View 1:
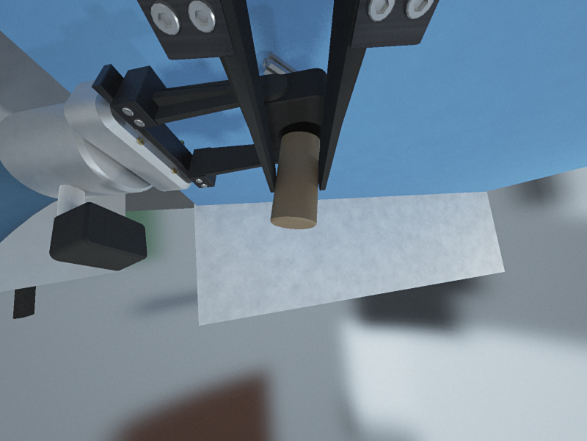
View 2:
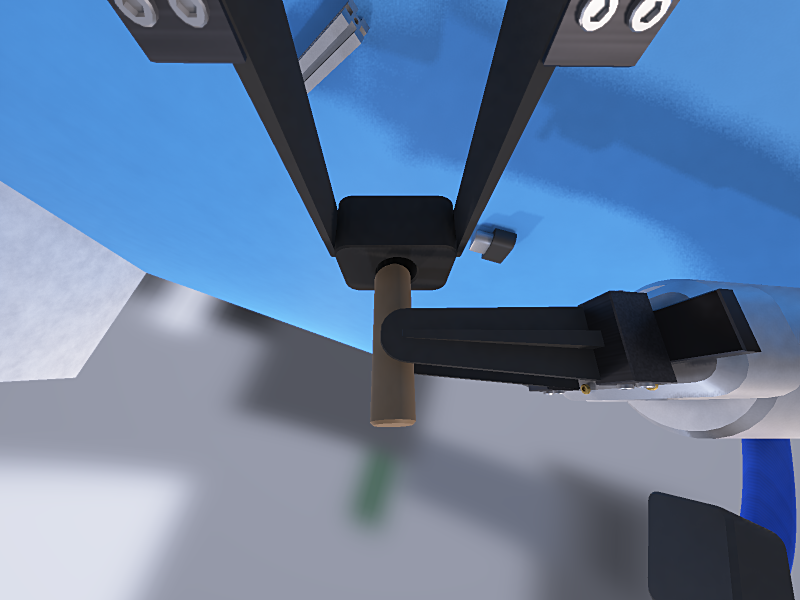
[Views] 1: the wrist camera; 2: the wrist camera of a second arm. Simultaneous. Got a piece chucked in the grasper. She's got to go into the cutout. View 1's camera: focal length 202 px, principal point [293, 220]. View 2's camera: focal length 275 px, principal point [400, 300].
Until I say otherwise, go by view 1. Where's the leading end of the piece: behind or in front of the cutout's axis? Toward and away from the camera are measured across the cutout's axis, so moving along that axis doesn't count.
Behind
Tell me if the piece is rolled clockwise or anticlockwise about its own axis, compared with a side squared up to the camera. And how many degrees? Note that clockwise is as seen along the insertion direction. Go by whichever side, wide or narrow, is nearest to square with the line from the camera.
Anticlockwise, 4°
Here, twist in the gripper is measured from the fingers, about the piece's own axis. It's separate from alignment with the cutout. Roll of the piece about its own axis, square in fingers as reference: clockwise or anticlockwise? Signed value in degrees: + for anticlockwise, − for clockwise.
-1
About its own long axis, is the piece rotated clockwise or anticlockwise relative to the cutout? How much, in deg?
Clockwise, 8°
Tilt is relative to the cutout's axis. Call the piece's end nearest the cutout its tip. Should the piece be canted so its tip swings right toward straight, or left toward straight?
Left
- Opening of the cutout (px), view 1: [300, 134]
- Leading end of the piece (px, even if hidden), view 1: [300, 139]
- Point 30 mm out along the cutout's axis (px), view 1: [301, 169]
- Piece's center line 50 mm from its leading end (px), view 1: [295, 202]
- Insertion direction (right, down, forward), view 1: [-0.02, -0.91, 0.40]
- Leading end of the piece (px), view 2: [392, 278]
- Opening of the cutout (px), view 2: [397, 273]
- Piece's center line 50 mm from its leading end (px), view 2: [392, 384]
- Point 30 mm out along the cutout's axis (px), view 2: [397, 333]
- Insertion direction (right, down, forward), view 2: [-0.01, -0.93, 0.37]
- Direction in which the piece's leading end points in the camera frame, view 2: [-0.01, -0.89, 0.46]
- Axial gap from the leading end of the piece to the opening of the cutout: 0.3 cm
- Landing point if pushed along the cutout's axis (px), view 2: [392, 273]
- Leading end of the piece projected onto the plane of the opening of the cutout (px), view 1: [300, 137]
